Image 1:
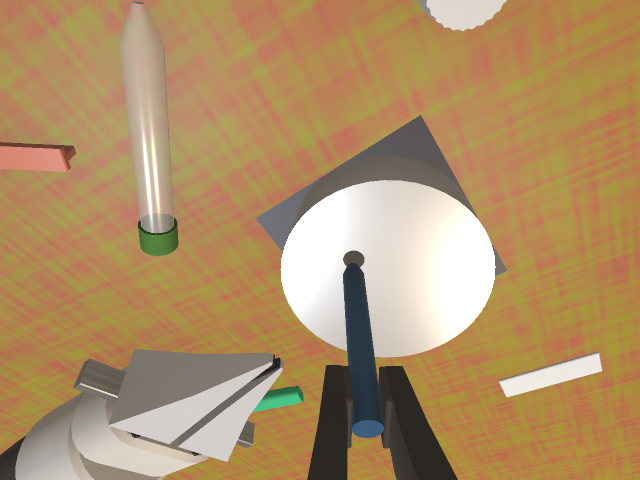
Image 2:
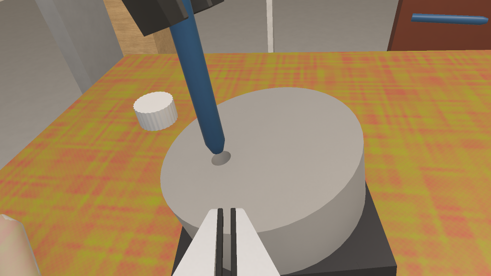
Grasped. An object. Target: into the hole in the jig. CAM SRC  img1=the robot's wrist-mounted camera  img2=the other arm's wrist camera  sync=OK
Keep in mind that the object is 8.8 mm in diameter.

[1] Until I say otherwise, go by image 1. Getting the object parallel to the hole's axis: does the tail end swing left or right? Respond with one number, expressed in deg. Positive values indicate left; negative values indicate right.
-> 5
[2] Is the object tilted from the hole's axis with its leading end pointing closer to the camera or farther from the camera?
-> closer
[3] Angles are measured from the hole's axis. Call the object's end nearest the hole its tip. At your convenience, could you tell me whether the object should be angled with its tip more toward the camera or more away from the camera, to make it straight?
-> Away
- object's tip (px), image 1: (352, 267)
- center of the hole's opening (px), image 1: (353, 259)
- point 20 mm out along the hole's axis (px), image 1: (352, 286)
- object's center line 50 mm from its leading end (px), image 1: (361, 365)
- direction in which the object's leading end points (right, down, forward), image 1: [0.01, -0.56, 0.83]
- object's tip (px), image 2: (217, 150)
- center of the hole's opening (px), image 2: (221, 158)
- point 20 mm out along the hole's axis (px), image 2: (205, 124)
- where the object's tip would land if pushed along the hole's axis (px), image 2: (221, 158)
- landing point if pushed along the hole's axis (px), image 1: (353, 261)
